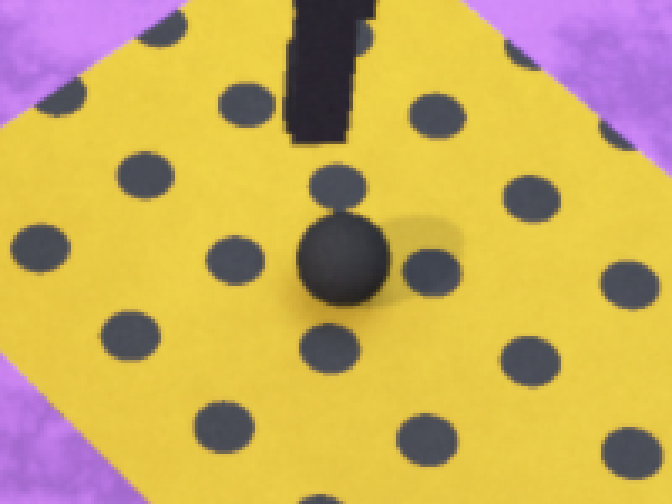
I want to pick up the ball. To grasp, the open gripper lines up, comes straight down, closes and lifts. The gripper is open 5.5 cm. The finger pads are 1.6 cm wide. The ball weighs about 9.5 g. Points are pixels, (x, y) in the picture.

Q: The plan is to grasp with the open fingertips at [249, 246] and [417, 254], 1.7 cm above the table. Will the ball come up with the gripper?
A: Yes.
